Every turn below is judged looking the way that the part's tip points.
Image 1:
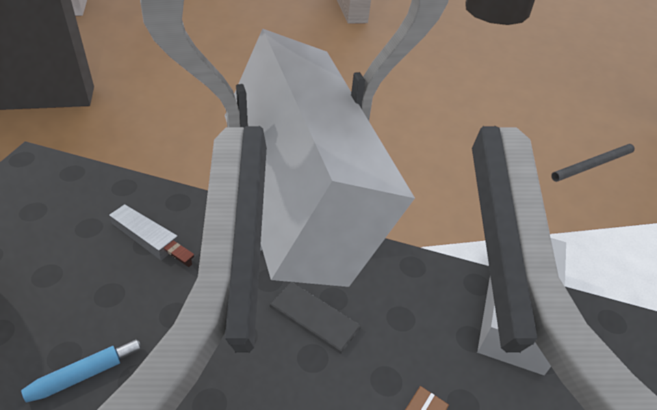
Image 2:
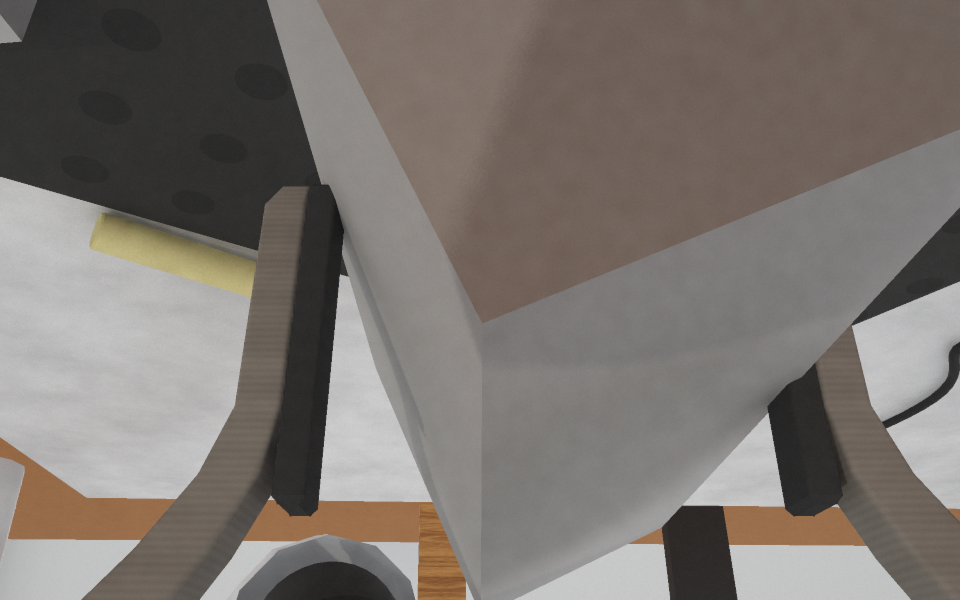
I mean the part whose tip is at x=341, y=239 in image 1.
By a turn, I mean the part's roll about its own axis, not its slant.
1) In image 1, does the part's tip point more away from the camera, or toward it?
toward

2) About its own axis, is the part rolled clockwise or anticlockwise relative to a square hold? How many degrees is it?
anticlockwise, 24°
